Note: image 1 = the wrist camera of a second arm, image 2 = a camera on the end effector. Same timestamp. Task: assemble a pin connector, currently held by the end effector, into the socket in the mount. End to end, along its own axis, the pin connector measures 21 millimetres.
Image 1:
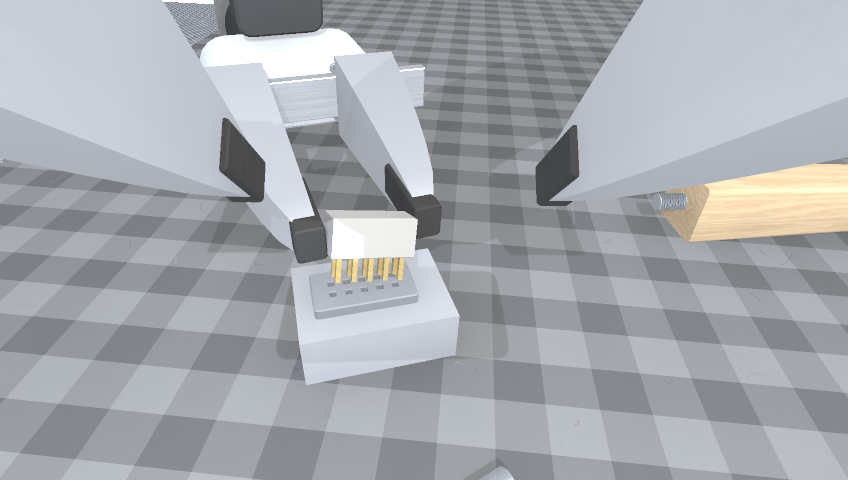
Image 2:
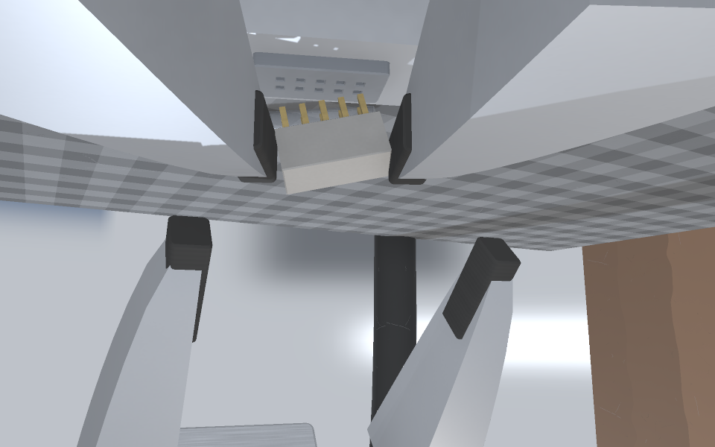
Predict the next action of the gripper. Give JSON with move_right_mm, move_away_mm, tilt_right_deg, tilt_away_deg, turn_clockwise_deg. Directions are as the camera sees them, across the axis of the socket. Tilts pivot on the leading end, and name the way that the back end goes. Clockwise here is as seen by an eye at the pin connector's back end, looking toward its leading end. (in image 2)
{"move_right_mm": -0.7, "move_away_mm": -2.9, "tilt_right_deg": -11, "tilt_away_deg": 19, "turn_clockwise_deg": 6}

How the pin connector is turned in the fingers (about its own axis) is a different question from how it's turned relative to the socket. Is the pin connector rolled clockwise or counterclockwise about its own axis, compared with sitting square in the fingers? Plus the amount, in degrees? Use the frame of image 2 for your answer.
counterclockwise, 2°

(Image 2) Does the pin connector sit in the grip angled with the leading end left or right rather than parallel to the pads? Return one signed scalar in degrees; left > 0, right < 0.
+12

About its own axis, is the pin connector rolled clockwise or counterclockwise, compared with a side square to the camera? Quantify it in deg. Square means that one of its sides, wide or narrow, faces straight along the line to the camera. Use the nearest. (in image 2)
clockwise, 7°

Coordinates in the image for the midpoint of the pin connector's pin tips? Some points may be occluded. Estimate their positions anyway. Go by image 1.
(366, 277)

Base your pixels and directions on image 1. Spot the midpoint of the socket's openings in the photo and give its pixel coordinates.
(362, 283)

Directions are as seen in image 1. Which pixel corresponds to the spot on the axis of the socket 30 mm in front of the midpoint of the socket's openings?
(358, 207)

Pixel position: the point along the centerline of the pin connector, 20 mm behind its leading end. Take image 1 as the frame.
(371, 216)

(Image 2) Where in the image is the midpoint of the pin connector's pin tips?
(321, 108)

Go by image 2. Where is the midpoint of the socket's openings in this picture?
(319, 86)

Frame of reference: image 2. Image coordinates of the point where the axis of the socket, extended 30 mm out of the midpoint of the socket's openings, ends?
(318, 199)

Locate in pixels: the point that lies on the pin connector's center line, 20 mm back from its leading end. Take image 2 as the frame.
(337, 171)

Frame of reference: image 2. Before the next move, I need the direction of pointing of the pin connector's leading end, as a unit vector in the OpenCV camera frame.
[-0.22, -0.86, 0.47]

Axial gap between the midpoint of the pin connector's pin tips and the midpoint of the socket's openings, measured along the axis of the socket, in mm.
4.9 mm

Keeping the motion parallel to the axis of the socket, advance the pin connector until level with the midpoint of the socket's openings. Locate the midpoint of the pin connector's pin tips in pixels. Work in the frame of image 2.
(322, 91)

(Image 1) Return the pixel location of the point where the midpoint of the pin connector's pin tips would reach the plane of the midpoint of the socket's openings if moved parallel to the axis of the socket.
(367, 289)

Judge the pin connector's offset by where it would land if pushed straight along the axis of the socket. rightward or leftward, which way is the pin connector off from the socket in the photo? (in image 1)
rightward

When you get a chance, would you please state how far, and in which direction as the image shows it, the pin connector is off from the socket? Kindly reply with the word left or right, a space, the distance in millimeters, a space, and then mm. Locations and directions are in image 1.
right 1.3 mm
